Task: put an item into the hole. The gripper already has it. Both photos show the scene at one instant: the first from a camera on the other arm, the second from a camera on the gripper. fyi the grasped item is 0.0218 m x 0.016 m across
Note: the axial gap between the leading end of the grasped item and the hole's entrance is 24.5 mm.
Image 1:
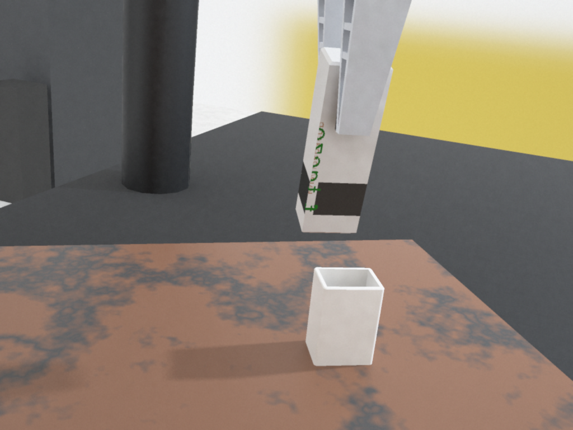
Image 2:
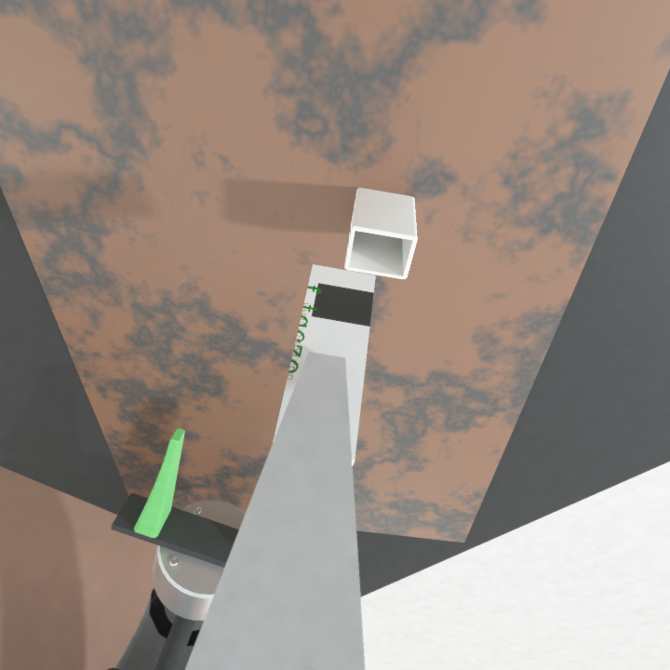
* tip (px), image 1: [325, 222]
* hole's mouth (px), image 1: [348, 277]
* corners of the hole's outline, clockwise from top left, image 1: [318, 268], [368, 269], [380, 287], [327, 286]
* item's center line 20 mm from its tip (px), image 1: [333, 179]
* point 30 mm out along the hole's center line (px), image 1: [358, 210]
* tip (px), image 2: [341, 283]
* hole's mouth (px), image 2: [379, 254]
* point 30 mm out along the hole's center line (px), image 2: [377, 298]
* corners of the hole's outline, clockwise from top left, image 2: [355, 230], [412, 240], [403, 276], [348, 267]
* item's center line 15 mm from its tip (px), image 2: [336, 315]
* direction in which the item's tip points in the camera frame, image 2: [0.13, -0.79, 0.60]
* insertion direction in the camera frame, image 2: [0.10, -0.64, 0.76]
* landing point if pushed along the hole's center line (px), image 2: [347, 248]
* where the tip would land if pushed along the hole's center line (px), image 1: [318, 277]
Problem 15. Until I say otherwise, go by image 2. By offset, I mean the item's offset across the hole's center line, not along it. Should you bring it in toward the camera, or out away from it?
Out away from it
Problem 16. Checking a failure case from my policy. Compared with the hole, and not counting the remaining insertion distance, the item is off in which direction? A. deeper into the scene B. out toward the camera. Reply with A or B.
B
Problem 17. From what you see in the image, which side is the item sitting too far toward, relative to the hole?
The left
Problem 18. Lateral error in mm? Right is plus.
-13.1 mm
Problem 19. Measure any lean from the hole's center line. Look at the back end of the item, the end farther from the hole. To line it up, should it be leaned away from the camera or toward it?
Toward it
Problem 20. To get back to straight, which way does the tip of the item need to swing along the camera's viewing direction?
Away from the camera
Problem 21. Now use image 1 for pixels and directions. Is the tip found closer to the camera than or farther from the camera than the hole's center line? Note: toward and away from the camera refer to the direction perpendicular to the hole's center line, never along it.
closer
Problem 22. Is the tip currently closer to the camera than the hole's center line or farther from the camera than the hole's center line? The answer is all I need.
closer
